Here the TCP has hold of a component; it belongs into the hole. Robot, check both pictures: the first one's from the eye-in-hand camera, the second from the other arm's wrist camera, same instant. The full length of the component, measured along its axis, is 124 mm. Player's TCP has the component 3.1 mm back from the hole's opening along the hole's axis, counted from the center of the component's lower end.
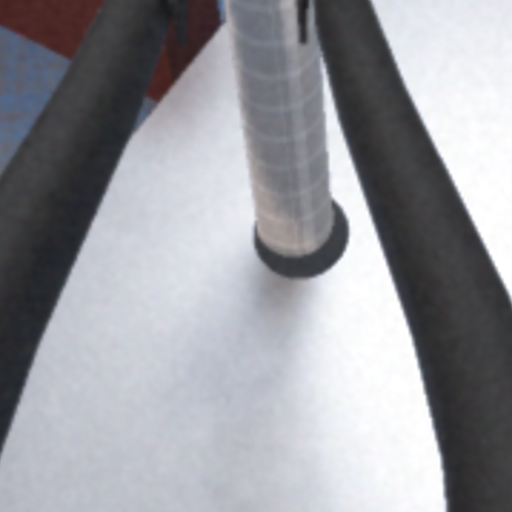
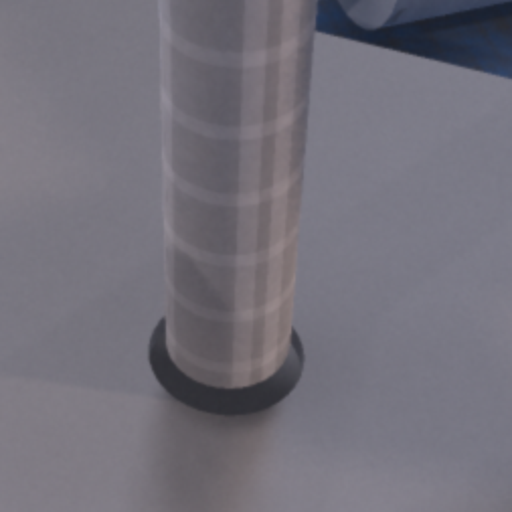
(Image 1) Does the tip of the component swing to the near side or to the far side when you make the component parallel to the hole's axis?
far side
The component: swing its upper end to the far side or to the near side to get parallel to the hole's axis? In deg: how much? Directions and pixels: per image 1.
near side, 2.9 degrees
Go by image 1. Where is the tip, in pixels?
(294, 221)
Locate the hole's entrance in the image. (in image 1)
(301, 232)
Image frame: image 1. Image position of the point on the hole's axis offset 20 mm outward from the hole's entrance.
(295, 164)
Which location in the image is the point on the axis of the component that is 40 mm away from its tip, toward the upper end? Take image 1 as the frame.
(277, 57)
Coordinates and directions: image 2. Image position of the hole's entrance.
(226, 353)
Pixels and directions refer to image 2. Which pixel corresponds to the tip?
(227, 338)
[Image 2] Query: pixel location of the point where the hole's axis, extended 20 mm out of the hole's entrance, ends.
(241, 195)
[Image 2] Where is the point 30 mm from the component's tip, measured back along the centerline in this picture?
(235, 83)
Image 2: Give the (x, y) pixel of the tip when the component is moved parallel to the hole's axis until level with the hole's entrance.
(225, 360)
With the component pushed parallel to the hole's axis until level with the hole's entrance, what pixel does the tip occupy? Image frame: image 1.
(295, 230)
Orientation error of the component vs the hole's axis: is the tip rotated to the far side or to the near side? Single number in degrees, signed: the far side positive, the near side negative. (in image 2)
1.4
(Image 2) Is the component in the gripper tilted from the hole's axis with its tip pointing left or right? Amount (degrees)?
right, 2.5 degrees
